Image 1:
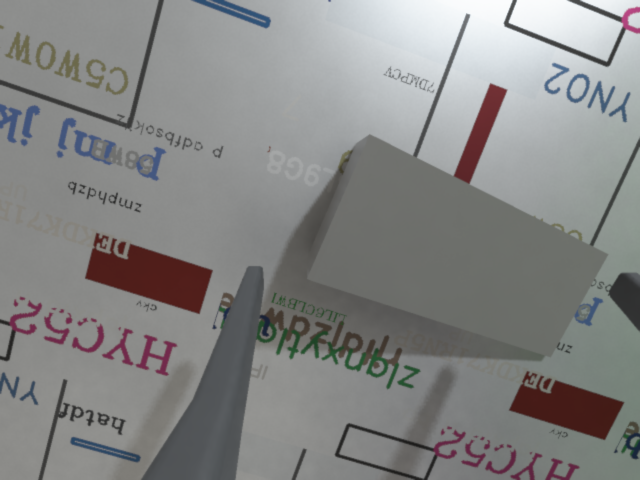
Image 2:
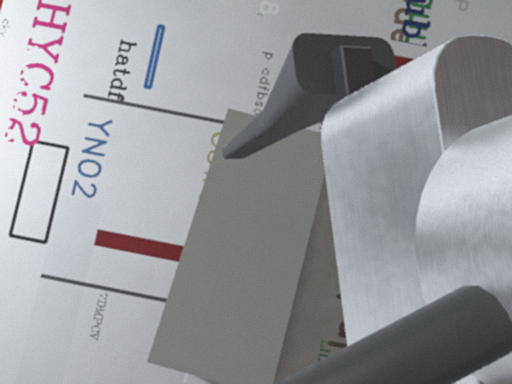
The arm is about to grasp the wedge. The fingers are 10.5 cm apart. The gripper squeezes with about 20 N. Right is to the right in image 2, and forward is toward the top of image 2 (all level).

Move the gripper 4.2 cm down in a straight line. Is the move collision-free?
No
